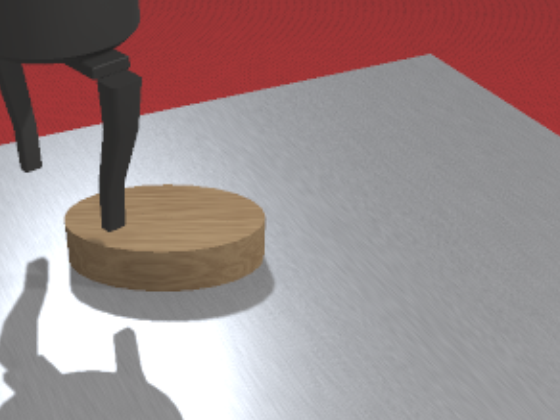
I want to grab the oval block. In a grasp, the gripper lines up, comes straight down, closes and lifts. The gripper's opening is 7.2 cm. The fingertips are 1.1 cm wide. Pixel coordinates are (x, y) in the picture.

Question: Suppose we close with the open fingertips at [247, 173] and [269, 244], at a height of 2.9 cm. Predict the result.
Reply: The fingers miss it, and close on air.
